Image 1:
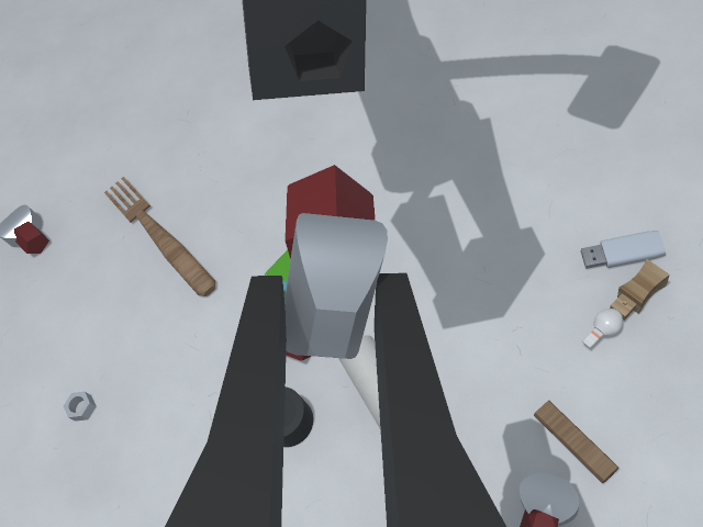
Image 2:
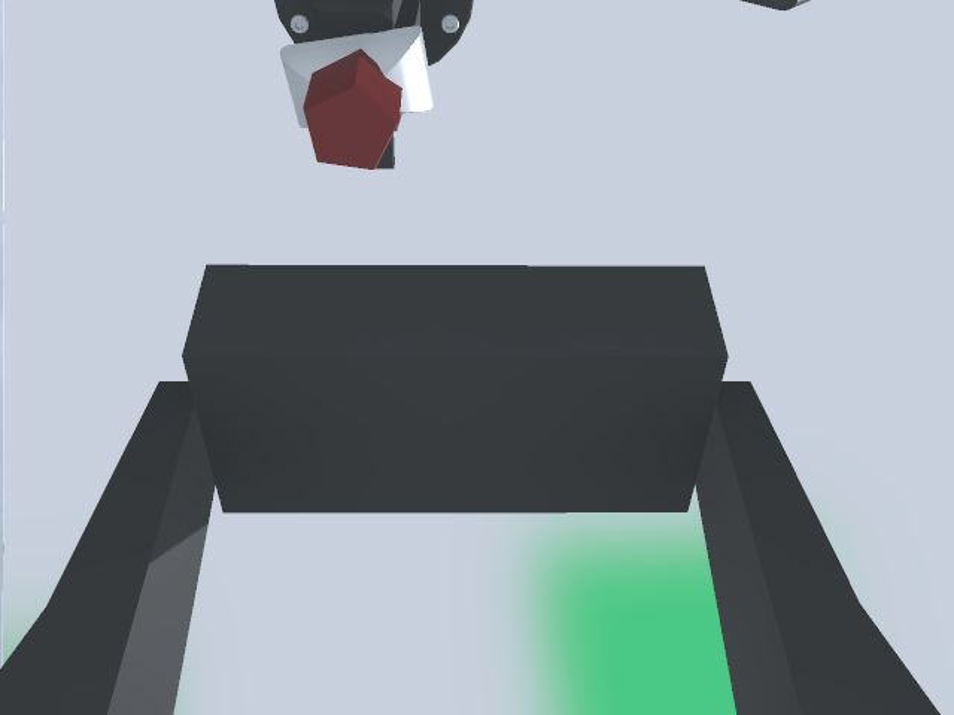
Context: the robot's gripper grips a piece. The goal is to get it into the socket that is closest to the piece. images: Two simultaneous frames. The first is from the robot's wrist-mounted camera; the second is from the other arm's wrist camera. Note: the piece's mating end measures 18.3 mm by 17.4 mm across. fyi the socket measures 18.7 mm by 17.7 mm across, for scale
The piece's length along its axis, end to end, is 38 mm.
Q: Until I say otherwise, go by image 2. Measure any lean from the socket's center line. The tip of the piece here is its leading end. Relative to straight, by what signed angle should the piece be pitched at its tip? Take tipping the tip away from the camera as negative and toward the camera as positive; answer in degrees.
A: -7.3°
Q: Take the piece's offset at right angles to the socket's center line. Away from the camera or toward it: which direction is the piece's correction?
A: Toward the camera.
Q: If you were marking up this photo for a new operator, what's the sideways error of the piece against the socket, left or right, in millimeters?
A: Right, 1.4 mm
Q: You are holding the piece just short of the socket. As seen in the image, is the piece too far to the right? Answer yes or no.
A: Yes
